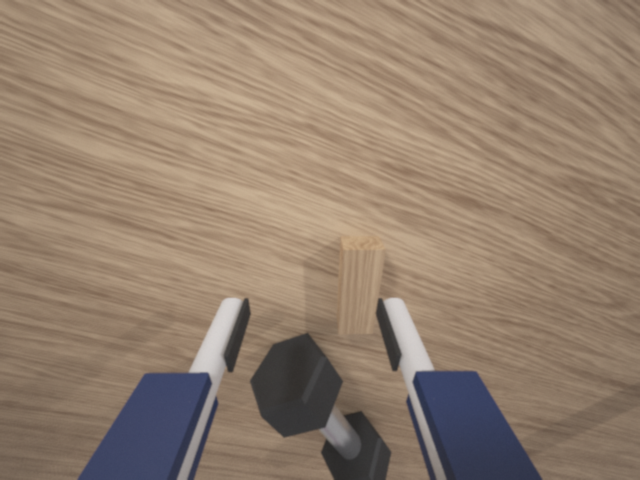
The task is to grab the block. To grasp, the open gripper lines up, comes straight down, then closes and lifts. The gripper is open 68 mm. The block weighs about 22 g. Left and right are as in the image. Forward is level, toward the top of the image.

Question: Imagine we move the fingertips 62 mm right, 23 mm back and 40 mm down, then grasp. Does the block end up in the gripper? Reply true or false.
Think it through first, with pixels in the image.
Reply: Open fingertips: (353, 289) and (446, 289)
Their height above the table: 11 mm
Way in: a finger hits the block at (340, 298).
Answer: false

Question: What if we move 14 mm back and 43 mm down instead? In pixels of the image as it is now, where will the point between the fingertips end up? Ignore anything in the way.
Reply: (314, 276)

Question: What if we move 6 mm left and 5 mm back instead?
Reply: (302, 313)
